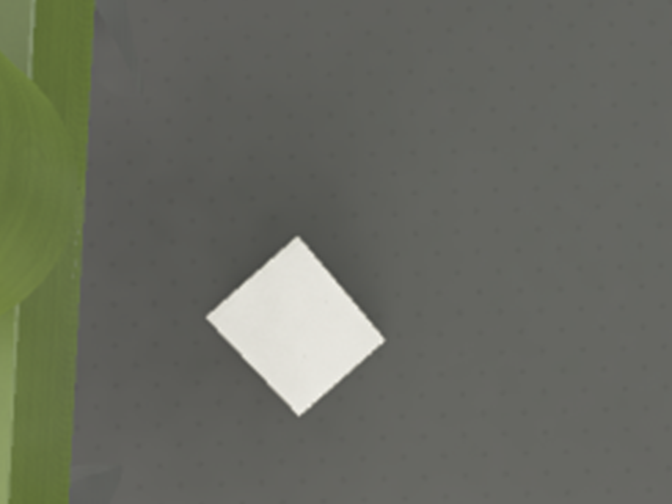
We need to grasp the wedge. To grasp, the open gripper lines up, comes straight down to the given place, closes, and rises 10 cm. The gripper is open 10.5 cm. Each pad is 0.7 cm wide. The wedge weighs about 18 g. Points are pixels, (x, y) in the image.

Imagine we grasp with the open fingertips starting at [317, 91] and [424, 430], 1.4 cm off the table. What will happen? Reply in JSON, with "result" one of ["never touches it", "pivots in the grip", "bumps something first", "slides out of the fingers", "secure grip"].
{"result": "never touches it"}
